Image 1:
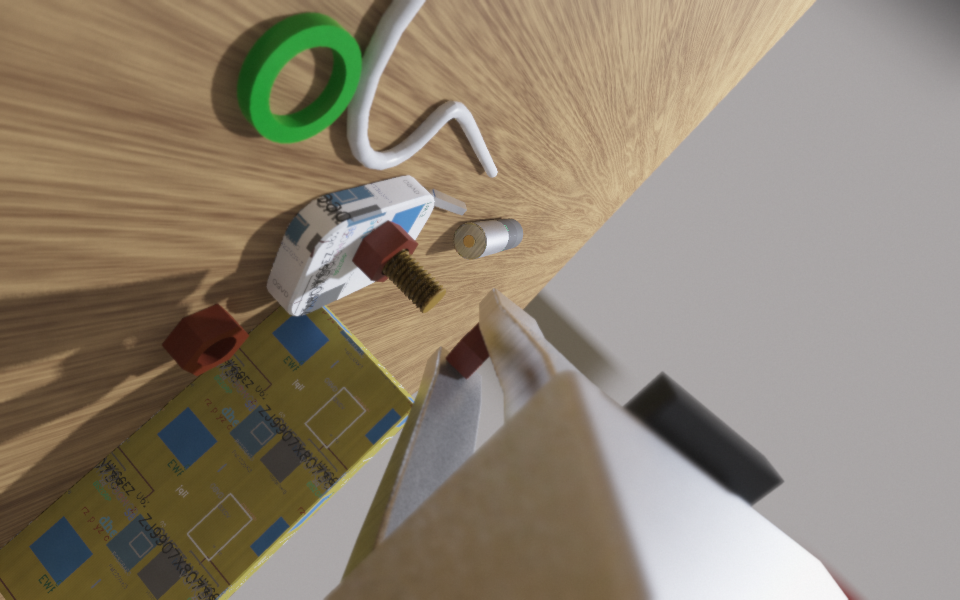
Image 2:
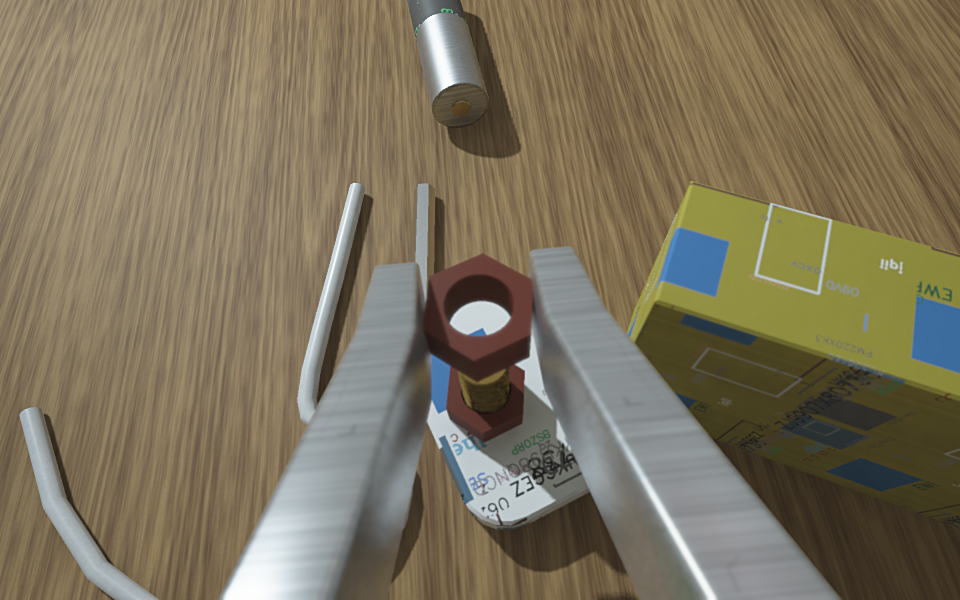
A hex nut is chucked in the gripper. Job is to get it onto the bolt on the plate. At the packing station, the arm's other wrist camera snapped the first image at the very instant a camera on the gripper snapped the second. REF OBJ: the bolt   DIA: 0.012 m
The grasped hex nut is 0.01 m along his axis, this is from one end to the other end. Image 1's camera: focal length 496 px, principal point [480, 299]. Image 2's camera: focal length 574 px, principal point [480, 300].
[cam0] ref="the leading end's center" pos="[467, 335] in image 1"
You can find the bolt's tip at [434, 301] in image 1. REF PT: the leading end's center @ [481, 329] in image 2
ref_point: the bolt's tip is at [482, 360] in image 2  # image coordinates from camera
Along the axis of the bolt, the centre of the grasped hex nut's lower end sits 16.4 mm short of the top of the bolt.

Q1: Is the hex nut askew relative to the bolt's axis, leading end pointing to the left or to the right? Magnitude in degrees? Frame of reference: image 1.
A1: 0.8° left

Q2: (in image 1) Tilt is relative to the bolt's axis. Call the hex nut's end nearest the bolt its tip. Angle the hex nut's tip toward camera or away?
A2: away

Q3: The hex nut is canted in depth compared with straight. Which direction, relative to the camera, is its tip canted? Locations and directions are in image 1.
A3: Toward the camera
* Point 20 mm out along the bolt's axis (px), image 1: [475, 342]
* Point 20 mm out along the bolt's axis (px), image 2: [478, 322]
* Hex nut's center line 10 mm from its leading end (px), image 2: [478, 304]
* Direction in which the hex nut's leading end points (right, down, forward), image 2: [0.05, 0.49, 0.87]
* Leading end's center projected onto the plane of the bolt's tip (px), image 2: [484, 360]
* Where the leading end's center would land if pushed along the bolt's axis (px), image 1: [434, 302]

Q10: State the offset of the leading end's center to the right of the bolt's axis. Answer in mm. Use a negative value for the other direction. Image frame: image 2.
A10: 0.3
